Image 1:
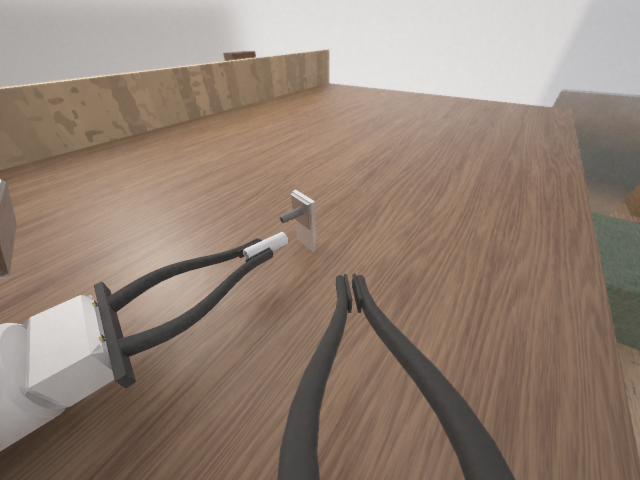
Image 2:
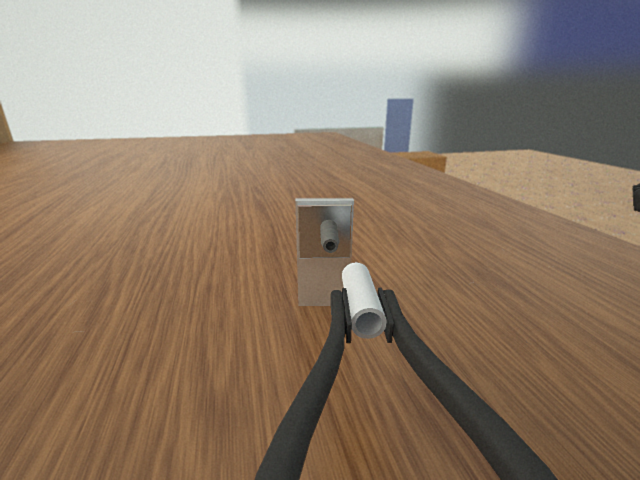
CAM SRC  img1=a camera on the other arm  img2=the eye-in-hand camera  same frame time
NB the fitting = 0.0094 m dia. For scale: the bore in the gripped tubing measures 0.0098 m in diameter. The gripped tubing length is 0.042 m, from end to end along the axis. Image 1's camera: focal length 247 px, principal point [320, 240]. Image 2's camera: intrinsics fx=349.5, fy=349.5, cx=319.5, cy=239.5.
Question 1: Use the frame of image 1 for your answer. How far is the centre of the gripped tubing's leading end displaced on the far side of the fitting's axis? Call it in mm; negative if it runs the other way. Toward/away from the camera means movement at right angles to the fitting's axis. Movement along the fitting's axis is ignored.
-0.6

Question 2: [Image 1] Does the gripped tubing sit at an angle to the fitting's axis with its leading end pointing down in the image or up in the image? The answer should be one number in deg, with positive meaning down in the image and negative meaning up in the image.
2.2

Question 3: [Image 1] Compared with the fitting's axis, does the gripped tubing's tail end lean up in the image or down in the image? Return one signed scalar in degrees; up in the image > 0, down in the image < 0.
2.2

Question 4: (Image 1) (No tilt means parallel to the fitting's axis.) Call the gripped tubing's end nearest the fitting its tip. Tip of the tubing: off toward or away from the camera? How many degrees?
Away, 2.8°

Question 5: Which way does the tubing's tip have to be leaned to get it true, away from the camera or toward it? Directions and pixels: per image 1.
Toward

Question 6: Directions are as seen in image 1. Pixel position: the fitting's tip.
[281, 220]

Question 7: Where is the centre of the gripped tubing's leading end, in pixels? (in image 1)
[284, 238]

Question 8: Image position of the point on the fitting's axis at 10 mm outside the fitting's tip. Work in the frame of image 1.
[273, 224]

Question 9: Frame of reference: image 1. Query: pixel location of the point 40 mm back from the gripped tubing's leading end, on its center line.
[248, 255]

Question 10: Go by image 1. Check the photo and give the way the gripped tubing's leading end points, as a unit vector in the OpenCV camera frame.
[0.75, -0.40, 0.54]

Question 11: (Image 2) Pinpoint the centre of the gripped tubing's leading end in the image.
[355, 274]

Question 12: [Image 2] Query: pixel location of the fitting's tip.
[330, 246]

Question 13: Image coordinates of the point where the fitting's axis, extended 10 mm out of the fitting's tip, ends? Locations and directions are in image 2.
[331, 254]

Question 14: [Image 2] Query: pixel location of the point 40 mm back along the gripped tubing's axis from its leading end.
[368, 320]

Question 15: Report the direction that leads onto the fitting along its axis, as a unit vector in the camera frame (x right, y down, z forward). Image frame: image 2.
[-0.01, -0.39, 0.92]

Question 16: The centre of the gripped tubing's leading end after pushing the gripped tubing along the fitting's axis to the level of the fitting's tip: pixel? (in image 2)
[354, 268]

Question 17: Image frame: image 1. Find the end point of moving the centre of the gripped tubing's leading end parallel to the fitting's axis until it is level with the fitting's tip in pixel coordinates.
[289, 235]
